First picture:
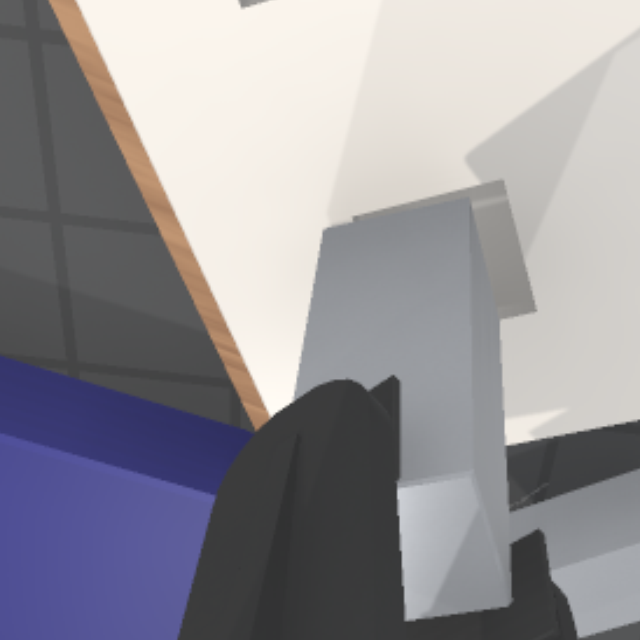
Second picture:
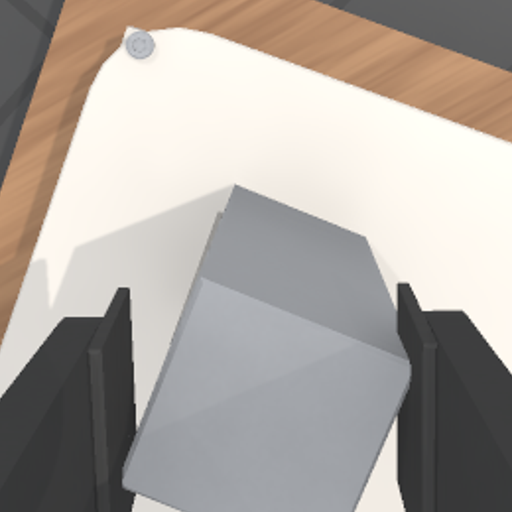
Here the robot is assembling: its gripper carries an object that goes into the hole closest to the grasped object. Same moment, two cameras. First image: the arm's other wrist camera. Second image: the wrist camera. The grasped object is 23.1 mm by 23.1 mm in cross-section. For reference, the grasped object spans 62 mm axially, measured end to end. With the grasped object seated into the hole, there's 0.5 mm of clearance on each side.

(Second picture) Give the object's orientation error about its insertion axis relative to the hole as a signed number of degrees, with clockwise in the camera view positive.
2°
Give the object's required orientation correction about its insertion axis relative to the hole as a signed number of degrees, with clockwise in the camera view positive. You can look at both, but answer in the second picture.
-2°
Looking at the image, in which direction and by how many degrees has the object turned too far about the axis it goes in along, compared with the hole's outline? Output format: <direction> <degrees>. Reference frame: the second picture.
clockwise 2
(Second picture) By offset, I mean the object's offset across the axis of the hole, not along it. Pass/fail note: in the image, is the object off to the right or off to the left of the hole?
Off to the right
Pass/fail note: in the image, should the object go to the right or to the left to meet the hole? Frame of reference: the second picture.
To the left
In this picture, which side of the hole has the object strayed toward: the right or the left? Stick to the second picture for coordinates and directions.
It has strayed toward the right.
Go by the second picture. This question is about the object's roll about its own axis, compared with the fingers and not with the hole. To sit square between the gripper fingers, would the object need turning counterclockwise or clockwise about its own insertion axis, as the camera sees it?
Counterclockwise
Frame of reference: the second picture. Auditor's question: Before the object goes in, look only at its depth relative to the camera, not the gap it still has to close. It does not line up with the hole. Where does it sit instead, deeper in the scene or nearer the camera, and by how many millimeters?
Nearer the camera, 4.8 mm
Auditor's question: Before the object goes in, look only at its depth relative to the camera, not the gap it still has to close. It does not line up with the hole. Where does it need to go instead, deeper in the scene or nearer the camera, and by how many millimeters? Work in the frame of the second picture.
Deeper in the scene, 4.8 mm
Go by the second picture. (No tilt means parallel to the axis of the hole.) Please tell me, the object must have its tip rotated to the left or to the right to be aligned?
To the left.
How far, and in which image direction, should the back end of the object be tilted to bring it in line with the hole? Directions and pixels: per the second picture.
2° to the right
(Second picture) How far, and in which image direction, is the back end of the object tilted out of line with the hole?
2° to the left
